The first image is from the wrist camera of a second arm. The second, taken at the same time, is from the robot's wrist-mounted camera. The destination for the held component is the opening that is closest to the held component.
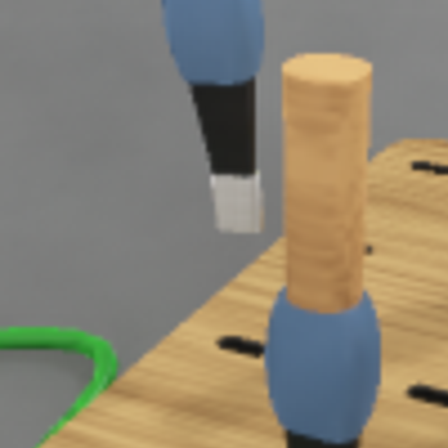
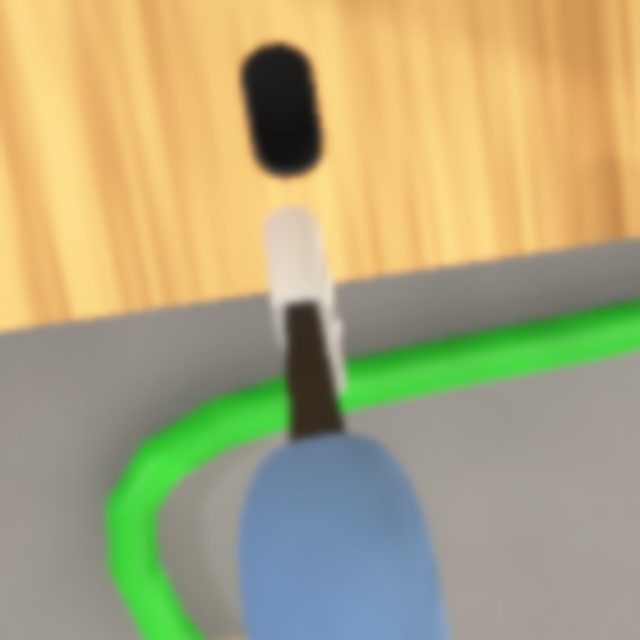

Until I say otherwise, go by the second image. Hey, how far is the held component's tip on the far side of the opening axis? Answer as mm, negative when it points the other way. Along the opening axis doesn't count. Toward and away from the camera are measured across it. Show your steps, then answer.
The second image: leading end at (298, 259), opening at (282, 111)
The first image: leading end at (241, 228), opening at (243, 346)
Let g be the gap along the axis, d the offset away from the second image's camera, and s the offset to the right in the second image
s ≈ -0.1 mm
In the second image it looks 9.2 mm out along the axis: 0.4 g + 0.92 d = 9.2
In the first image it looks 19.7 mm out along the axis: 0.86 g + 0.26 d - 0.43 s = 19.7
Solving: g = 22.8 mm, d = 0.1 mm
Final answer: 0.1
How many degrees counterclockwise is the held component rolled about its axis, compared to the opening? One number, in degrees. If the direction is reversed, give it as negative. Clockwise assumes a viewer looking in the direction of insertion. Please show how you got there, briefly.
Across its leading end, its midline runs from (272, 264) to (324, 254)
Matched to the opening, that would run from (272, 263) to (324, 255)
So it's rolled about 2° counterclockwise
Final answer: 2
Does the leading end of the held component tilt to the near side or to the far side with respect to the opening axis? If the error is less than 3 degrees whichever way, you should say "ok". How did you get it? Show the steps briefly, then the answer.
If it were straight, the held component would be seen about 26° from end-on
It's seen about 33° from end-on
Its tail end leans 33 - 26 = 7° to the far side, so its leading end points to the near side
Final answer: Near side
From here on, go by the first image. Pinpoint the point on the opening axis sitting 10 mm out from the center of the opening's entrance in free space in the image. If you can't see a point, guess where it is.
(242, 295)
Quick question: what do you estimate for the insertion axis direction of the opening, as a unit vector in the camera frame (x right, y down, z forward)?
[-0.01, 0.88, 0.47]
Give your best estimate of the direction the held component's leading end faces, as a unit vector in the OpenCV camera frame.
[0.10, 0.90, 0.43]
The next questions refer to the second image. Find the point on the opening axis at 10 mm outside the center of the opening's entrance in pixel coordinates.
(289, 173)
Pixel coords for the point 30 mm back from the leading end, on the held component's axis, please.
(338, 553)
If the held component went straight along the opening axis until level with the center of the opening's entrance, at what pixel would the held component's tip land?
(281, 113)
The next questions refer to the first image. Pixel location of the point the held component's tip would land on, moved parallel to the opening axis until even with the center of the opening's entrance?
(243, 345)
